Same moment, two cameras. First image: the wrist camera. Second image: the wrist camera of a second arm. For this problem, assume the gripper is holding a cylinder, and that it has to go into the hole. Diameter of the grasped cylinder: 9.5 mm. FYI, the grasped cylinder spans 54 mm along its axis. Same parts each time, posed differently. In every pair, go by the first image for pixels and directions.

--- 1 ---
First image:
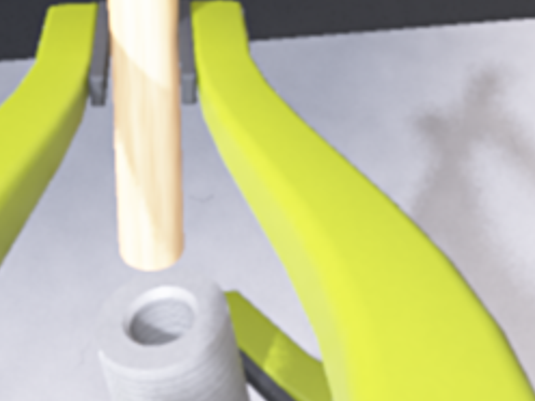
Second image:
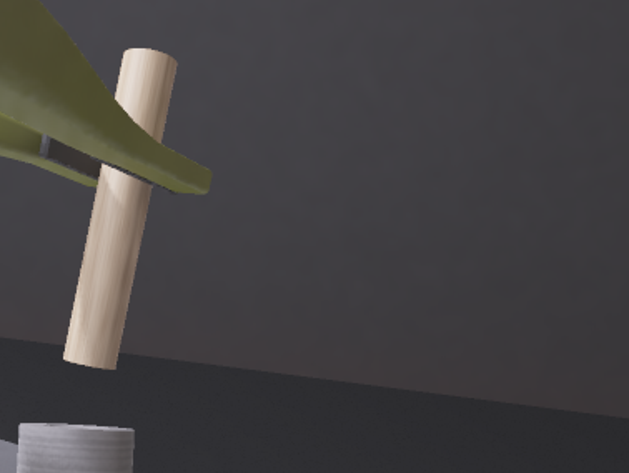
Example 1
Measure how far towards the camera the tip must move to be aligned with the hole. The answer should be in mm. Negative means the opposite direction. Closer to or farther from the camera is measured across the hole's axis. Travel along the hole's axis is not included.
0
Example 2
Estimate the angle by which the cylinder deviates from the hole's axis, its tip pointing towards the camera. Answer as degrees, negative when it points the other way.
-2.7
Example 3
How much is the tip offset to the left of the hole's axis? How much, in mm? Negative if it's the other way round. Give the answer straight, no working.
-1
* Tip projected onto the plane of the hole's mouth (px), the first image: (169, 310)

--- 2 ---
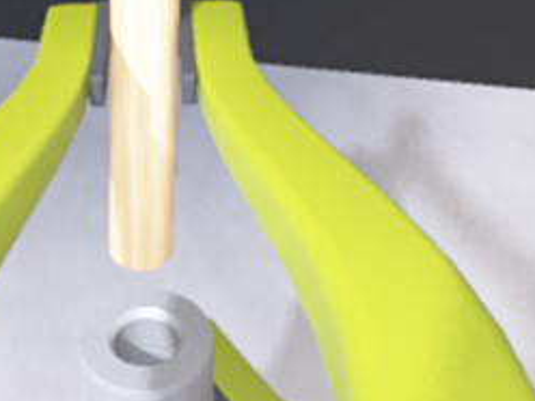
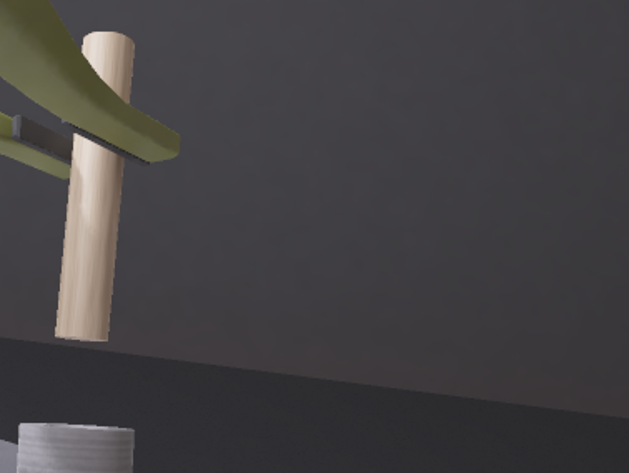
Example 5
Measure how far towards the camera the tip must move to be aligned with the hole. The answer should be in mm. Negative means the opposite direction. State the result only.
0
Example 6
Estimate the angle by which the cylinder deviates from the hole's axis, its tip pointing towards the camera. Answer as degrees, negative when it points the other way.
+0.1
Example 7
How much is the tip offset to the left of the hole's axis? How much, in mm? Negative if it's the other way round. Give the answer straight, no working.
0
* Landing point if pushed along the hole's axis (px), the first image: (145, 336)

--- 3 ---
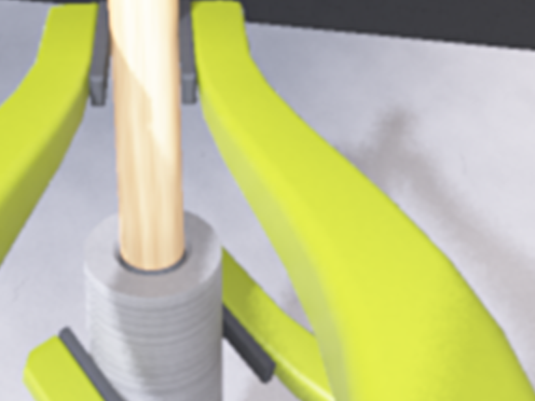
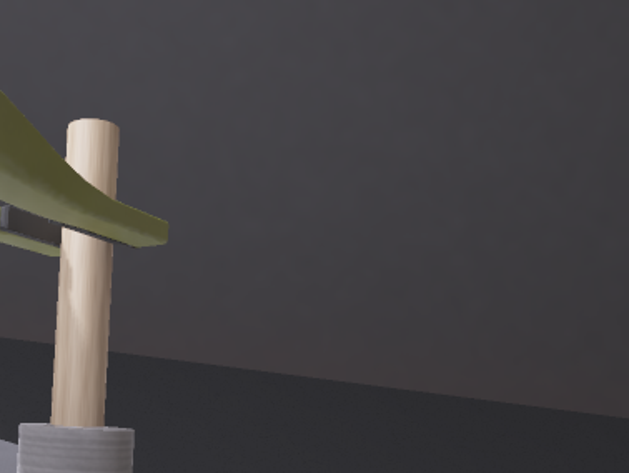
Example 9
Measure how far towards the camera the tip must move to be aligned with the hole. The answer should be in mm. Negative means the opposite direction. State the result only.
0
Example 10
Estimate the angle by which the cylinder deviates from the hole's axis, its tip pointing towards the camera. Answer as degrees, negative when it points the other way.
0.0
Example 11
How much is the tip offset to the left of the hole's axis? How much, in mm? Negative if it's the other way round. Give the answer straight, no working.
0
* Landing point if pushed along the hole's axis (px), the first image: (152, 248)

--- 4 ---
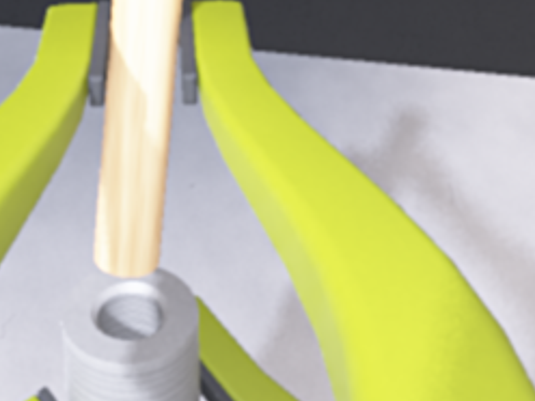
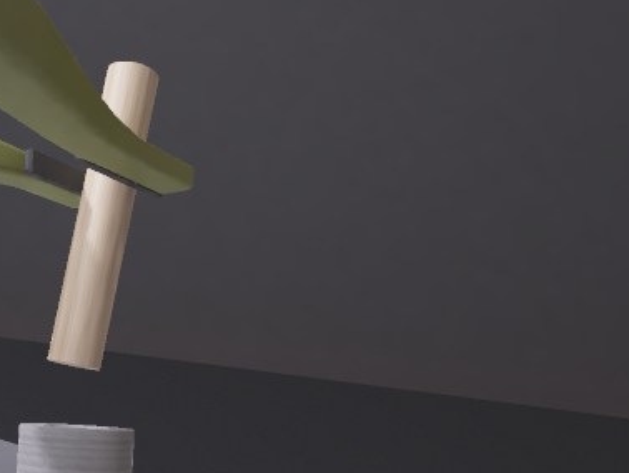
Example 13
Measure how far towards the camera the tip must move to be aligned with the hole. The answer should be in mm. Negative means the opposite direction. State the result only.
-2
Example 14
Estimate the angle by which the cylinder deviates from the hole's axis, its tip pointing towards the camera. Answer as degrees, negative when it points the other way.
+5.4
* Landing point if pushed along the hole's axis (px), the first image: (130, 320)
